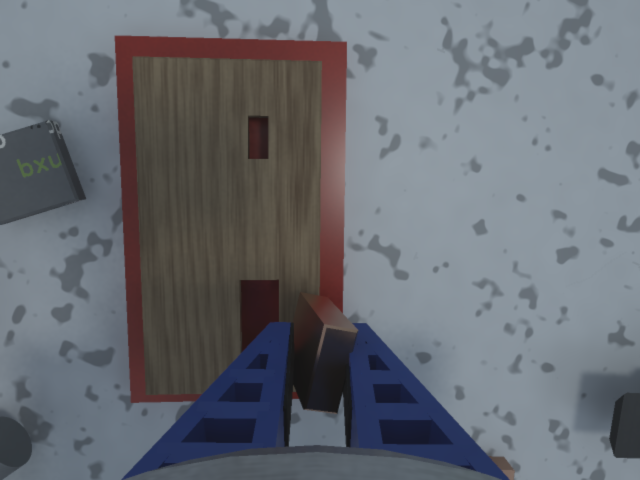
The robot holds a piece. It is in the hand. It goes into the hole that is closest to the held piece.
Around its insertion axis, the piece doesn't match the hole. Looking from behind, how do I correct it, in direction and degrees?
Counter-clockwise by 13°

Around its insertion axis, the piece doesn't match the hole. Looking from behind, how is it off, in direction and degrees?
Clockwise by 13°

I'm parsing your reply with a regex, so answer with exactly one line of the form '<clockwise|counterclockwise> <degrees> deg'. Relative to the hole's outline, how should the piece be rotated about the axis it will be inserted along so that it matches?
counterclockwise 13 deg

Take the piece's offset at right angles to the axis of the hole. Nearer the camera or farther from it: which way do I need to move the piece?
Nearer the camera.

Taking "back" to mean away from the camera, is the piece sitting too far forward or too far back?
too far back

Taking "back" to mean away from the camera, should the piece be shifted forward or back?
forward

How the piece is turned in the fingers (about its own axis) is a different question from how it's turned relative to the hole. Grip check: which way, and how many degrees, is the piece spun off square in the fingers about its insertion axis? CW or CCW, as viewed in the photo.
CW 13°

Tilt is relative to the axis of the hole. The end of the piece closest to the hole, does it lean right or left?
It leans left.

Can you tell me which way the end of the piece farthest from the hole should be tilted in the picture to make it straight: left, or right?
Left

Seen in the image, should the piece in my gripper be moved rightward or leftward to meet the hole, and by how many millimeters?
Leftward, 11 mm

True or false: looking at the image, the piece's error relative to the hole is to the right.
True

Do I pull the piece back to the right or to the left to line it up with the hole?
left
